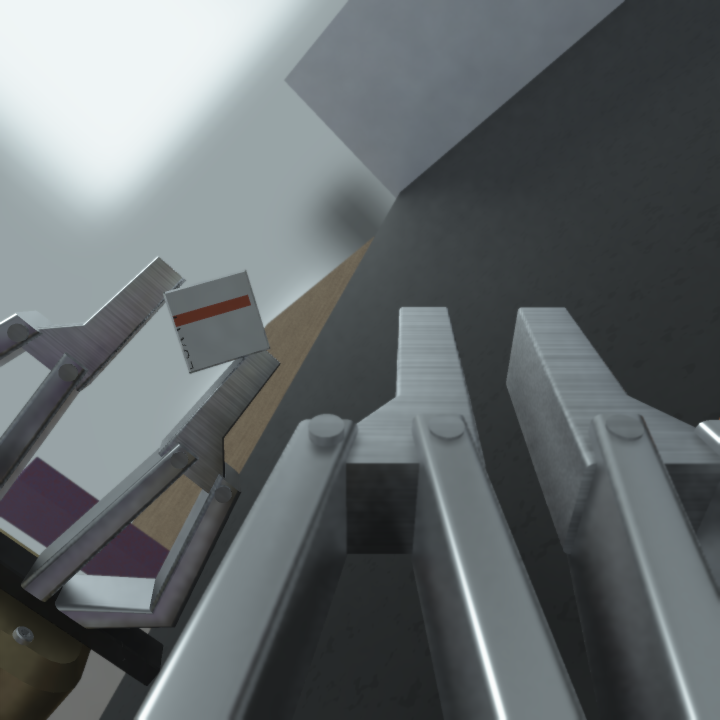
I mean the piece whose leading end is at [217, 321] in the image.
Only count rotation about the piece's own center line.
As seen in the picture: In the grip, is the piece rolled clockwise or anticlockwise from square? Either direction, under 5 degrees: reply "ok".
Clockwise
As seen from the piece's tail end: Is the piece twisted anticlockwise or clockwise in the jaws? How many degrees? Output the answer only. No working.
Anticlockwise, 31 degrees
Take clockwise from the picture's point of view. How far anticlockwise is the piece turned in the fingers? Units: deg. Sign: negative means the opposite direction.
-31
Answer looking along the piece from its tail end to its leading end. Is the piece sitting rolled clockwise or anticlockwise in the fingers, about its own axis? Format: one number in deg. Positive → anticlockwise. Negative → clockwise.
31
